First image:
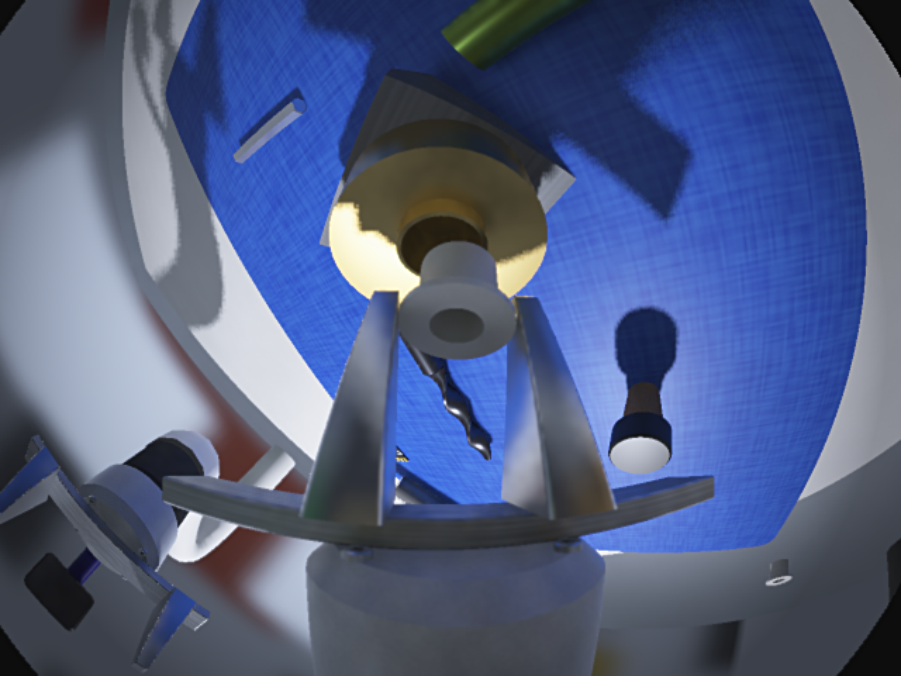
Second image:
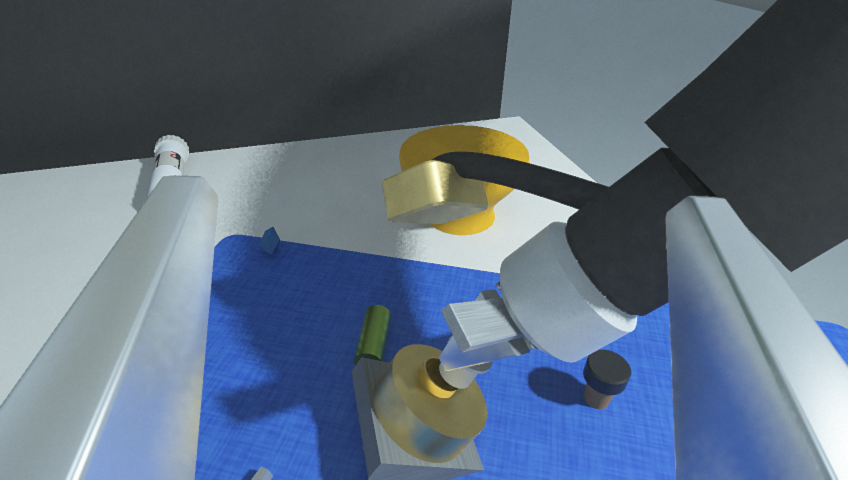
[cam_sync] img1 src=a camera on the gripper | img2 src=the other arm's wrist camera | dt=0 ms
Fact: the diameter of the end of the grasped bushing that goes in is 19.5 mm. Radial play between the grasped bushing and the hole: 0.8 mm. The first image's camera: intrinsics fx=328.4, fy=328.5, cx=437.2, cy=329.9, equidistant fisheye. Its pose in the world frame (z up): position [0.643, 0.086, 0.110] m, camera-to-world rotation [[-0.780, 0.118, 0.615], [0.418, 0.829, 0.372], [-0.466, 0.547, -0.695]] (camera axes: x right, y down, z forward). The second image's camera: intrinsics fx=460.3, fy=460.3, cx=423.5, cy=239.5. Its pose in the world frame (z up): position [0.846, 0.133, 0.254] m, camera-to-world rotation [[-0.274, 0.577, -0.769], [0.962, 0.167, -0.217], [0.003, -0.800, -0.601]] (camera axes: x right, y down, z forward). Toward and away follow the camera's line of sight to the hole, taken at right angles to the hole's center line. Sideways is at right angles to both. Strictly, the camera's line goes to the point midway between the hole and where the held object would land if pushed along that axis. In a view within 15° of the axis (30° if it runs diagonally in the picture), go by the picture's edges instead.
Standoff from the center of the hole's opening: 3 mm
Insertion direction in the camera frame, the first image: [0.00, -0.81, 0.59]
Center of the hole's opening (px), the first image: [442, 249]
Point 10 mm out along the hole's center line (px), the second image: [451, 361]
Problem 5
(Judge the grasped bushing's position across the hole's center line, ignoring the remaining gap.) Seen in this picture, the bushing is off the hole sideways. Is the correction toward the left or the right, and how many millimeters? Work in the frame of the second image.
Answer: Toward the left, 6 mm
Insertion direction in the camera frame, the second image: [-0.51, 0.76, 0.41]
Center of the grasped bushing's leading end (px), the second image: [454, 373]
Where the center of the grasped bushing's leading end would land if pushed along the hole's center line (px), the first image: [458, 262]
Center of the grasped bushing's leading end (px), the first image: [459, 271]
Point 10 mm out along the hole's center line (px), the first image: [442, 277]
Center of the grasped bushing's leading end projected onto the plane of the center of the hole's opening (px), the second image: [451, 377]
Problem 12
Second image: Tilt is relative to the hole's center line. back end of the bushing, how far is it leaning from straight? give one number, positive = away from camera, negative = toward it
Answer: -3°
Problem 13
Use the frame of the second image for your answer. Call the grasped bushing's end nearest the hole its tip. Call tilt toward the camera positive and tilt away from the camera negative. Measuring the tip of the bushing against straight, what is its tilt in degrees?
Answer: -3°
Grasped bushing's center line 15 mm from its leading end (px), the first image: [457, 315]
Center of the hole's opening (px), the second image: [441, 373]
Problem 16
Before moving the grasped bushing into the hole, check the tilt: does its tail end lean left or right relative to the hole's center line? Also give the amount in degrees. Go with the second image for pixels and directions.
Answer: Left, 4°
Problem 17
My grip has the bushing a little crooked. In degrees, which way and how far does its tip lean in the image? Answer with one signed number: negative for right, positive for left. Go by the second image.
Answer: -4°
